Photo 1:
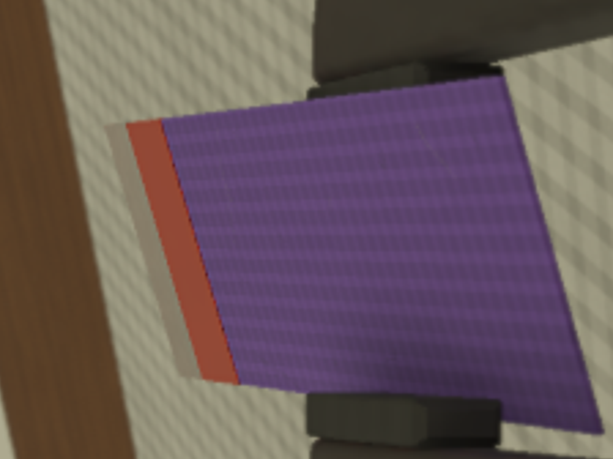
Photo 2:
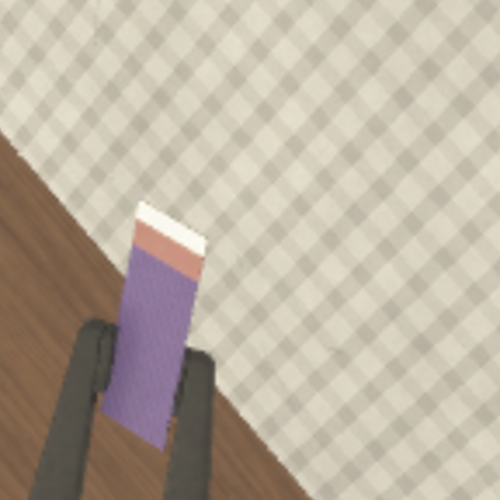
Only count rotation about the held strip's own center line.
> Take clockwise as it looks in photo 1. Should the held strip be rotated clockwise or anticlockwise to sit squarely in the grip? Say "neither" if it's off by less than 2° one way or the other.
Clockwise
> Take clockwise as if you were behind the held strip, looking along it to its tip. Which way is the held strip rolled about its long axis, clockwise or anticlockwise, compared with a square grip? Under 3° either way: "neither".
Anticlockwise
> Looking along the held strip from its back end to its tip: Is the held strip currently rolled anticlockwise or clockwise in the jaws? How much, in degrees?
19° anticlockwise
